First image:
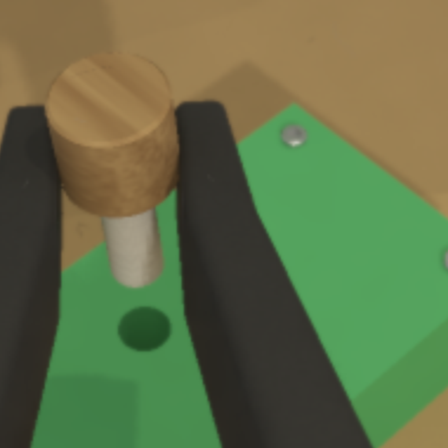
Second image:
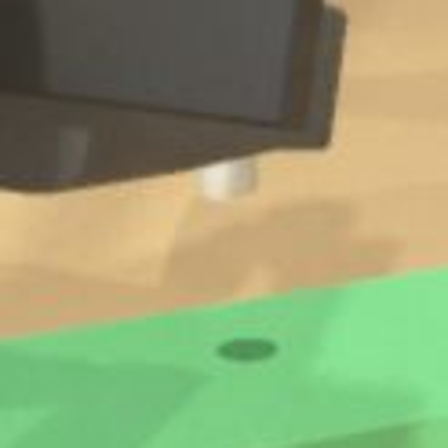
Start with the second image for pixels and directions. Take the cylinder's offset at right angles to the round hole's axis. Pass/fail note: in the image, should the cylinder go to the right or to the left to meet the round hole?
To the right
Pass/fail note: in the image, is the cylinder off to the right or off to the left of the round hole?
Off to the left
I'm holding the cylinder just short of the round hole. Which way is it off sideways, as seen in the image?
Left.
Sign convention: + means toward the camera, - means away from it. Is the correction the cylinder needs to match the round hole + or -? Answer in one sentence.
The correction is -.
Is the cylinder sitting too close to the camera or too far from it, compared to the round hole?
Too close
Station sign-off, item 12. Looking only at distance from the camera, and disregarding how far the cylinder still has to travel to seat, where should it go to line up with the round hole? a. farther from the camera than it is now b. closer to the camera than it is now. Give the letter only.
a
